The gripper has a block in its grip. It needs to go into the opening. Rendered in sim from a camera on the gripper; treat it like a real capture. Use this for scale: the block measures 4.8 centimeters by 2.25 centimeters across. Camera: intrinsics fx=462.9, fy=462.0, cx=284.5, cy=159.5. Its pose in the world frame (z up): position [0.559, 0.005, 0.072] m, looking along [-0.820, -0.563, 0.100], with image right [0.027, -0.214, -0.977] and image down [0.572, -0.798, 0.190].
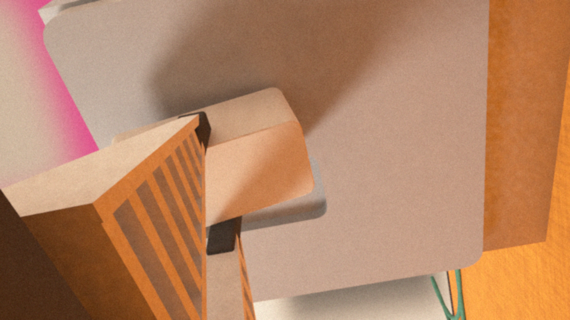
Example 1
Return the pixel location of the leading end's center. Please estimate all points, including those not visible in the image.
(208, 144)
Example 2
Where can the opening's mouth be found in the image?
(243, 200)
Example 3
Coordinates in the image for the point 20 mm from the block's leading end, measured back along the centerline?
(215, 182)
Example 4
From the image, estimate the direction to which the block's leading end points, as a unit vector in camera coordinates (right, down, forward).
[-0.23, -0.51, 0.83]
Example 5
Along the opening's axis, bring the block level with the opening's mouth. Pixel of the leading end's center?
(210, 135)
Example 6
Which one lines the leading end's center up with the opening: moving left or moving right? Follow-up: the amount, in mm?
Right, 13.0 mm
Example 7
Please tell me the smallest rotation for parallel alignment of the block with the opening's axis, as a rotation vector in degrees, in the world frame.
[0, -12, 0]
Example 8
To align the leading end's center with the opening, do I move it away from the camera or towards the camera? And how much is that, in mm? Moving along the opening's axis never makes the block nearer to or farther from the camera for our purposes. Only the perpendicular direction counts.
Away, 22.5 mm
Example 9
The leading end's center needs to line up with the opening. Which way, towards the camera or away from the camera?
Away
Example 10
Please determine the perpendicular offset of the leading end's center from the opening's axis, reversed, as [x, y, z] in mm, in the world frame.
[0.6, -25.7, -3.3]
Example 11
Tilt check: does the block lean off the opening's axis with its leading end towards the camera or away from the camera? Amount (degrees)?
Away, 4°
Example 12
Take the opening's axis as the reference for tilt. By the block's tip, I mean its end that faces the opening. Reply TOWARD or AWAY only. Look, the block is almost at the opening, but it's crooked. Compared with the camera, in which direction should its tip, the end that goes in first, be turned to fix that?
TOWARD
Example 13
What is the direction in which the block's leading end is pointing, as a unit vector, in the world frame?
[-0.98, -0.02, 0.21]
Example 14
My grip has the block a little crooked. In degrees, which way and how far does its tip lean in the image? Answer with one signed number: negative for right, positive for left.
11°
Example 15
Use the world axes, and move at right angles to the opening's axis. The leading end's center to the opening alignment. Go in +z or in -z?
-z
